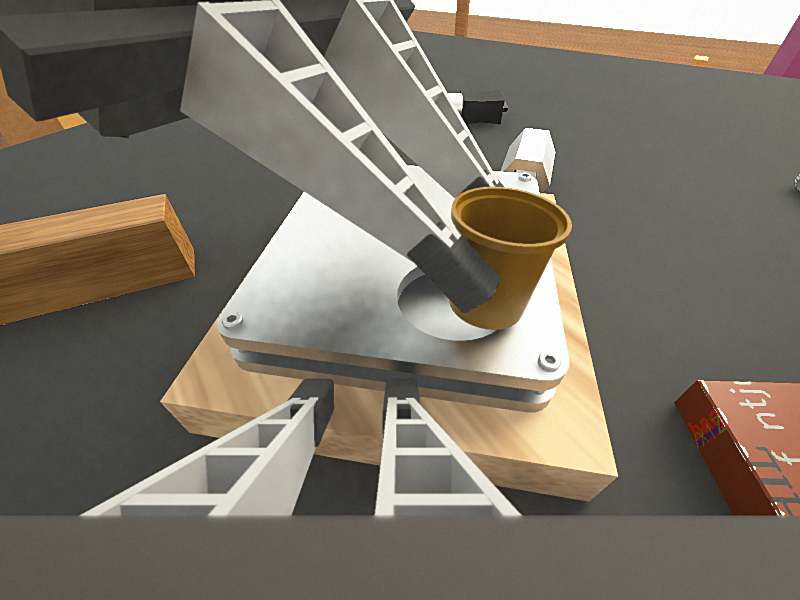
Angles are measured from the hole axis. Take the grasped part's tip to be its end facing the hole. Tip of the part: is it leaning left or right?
Left.
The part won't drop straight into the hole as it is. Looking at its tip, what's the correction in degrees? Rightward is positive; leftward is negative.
+2.5°
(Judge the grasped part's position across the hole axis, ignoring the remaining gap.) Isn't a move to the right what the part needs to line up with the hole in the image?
No
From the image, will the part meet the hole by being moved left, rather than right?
Yes
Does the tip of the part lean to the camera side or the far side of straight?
It leans to the camera side, by 4.2°.
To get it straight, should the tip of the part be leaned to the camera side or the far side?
Lean it 4.2° to the far side.
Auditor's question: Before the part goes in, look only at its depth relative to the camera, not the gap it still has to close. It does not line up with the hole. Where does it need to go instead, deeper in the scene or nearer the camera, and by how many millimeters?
Deeper in the scene, 4 mm
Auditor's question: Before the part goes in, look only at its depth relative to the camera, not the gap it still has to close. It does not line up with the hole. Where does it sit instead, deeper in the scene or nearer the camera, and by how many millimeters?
Nearer the camera, 4 mm
